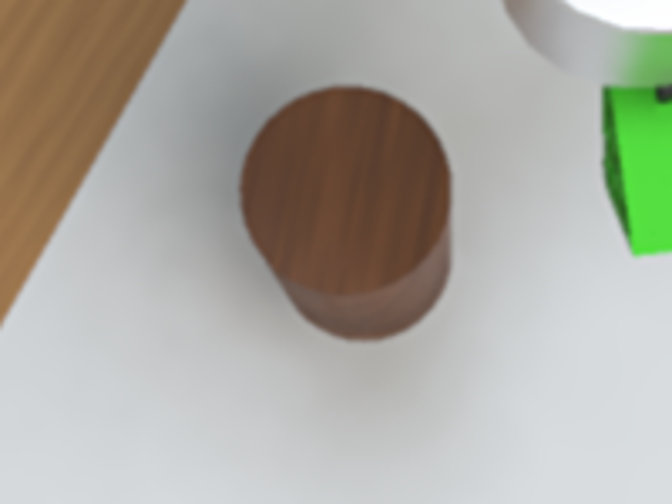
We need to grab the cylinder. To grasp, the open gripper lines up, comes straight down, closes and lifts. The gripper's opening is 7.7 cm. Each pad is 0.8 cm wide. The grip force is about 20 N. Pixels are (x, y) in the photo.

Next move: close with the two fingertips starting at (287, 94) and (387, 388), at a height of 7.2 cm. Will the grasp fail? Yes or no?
No
